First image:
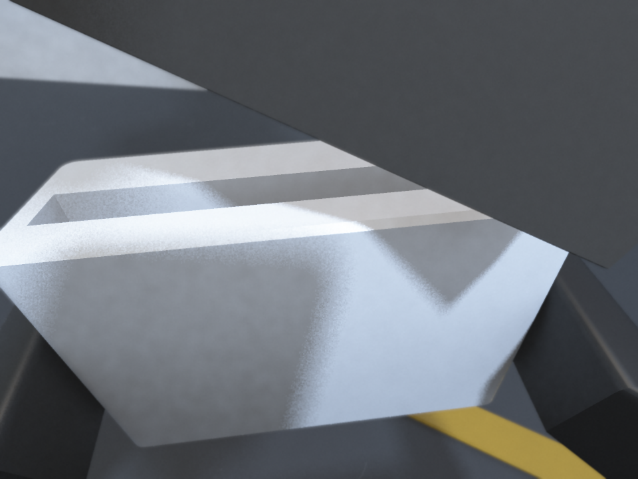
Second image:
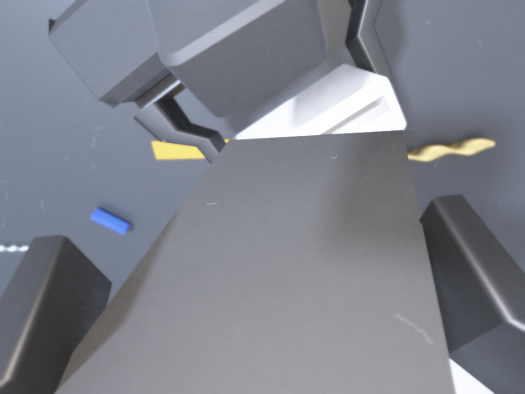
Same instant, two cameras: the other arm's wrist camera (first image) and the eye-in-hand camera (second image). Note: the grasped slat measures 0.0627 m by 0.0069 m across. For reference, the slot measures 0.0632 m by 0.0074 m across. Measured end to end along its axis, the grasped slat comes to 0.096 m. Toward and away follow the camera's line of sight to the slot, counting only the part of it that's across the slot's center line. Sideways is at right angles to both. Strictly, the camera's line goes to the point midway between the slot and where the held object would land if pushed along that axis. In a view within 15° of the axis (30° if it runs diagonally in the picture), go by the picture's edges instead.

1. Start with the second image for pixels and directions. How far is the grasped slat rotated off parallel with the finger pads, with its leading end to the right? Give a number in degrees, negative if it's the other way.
+20
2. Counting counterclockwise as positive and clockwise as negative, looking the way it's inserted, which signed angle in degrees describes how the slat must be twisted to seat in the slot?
23°
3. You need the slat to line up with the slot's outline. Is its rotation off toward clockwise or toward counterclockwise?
It's off toward clockwise.
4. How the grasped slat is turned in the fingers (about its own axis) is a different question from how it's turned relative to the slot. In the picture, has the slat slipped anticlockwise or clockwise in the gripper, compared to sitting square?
anticlockwise
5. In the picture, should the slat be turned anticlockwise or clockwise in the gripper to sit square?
clockwise
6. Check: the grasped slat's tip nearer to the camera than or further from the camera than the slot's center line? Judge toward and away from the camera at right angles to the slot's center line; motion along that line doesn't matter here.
nearer
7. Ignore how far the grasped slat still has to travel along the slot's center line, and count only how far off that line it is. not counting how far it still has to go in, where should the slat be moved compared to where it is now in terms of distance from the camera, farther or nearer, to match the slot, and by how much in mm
farther, 8.3 mm
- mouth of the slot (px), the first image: (279, 187)
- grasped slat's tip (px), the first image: (289, 112)
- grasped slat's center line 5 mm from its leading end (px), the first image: (304, 58)
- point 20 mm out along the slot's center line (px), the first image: (257, 18)
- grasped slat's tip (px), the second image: (308, 143)
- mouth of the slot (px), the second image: (317, 145)
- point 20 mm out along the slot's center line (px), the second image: (329, 164)
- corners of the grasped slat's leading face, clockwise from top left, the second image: (229, 139), (402, 129), (400, 147), (233, 154)
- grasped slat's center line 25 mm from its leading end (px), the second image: (297, 182)
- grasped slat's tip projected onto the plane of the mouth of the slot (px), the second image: (302, 132)
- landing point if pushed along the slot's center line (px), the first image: (300, 221)
